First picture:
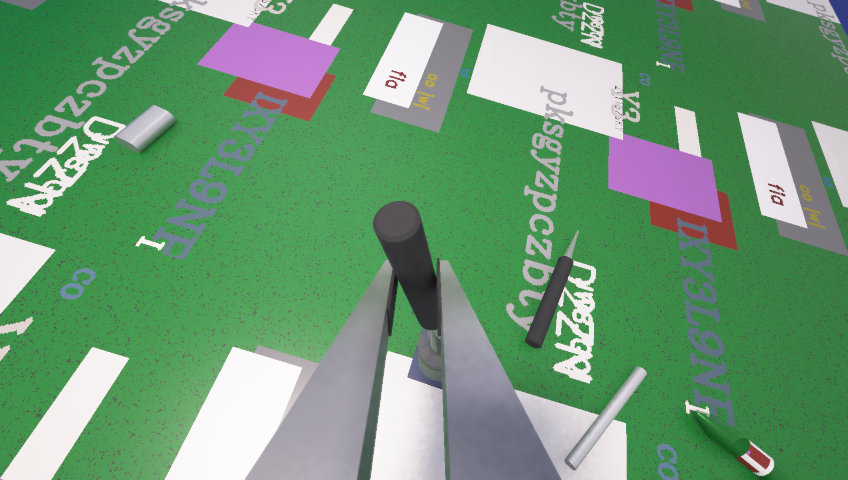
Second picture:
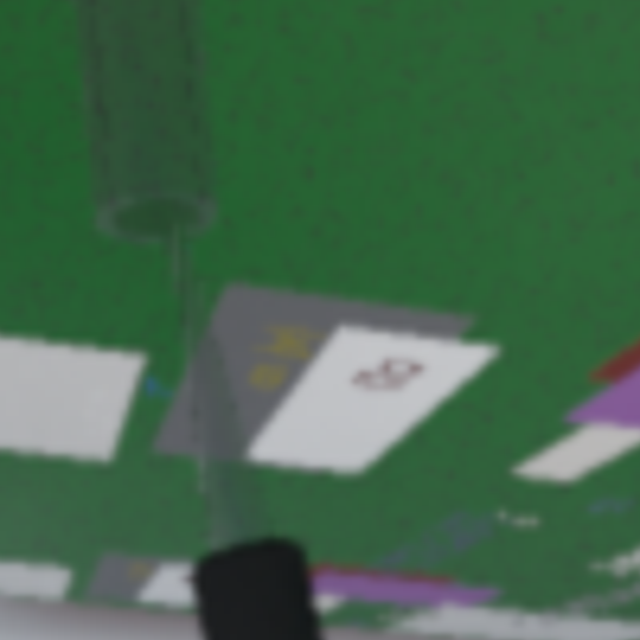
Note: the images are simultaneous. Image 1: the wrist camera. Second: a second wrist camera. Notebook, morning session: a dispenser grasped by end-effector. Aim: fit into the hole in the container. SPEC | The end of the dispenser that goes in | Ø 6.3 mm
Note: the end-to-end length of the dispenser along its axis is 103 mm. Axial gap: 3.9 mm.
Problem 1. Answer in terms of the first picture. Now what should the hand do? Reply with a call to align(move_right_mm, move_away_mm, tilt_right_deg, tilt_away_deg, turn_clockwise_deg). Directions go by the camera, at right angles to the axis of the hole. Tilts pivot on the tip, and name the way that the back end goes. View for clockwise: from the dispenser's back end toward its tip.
align(1.3, 7.5, 7, 3, 0)
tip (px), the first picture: (439, 337)
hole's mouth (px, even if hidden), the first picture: (443, 324)
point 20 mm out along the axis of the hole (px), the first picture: (445, 309)
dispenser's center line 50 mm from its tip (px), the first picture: (425, 299)
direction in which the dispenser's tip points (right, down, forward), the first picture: [0.14, 0.48, 0.87]
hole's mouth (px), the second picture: (157, 218)
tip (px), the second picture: (175, 227)
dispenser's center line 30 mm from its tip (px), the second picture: (244, 550)
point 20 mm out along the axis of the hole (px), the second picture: (176, 429)
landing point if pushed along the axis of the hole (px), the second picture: (171, 183)
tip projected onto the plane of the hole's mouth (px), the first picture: (438, 339)
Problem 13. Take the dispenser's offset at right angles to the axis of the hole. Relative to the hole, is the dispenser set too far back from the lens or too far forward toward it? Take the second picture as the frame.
Too far forward toward the lens, 7.4 mm.
